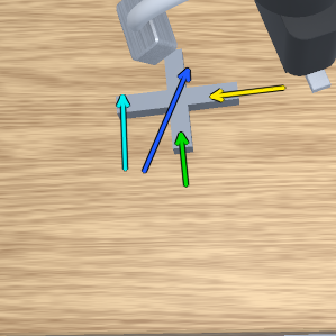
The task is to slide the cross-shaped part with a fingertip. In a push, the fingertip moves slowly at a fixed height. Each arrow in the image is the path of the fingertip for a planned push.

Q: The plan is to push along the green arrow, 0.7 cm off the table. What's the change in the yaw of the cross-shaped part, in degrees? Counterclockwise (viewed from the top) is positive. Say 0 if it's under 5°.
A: 0

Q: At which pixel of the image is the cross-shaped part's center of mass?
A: (178, 100)

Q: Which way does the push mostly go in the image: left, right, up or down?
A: up

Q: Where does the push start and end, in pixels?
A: From (186, 184) to (180, 134)
